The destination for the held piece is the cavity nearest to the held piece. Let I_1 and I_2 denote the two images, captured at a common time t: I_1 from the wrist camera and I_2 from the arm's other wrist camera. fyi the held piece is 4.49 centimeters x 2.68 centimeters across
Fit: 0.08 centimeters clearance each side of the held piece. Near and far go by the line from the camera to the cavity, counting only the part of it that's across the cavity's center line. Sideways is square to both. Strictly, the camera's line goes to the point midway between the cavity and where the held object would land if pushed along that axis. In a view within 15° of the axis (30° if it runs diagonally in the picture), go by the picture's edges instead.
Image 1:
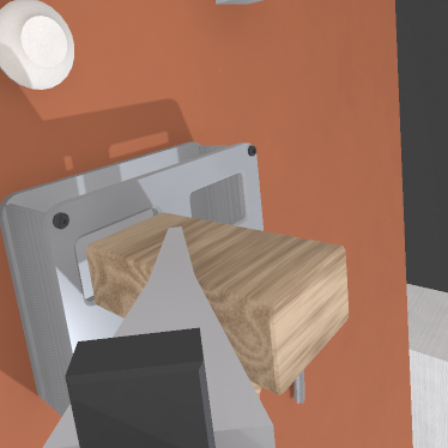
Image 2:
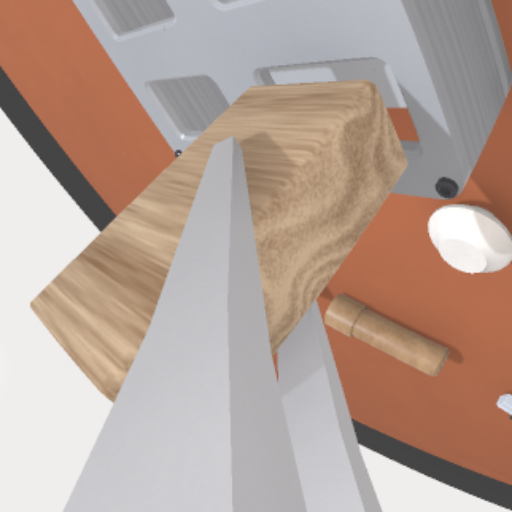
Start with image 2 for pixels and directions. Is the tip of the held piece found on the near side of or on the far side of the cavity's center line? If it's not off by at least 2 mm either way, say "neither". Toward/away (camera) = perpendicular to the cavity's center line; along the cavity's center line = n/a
neither
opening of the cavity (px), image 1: (126, 252)
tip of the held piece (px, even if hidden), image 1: (132, 255)
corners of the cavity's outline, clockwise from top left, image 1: (75, 241), (159, 206), (167, 262), (87, 305)
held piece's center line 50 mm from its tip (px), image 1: (223, 284)
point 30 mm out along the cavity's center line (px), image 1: (173, 267)
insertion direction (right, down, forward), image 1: [-0.70, -0.05, 0.71]
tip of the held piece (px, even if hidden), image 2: (324, 122)
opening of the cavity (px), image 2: (332, 110)
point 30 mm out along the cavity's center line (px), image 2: (268, 185)
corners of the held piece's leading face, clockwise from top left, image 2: (250, 87), (373, 80), (408, 164), (288, 153)
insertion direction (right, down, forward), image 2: [0.62, -0.63, 0.46]
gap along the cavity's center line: 5.4 mm
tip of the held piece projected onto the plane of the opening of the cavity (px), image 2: (334, 110)
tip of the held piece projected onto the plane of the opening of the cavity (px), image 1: (124, 253)
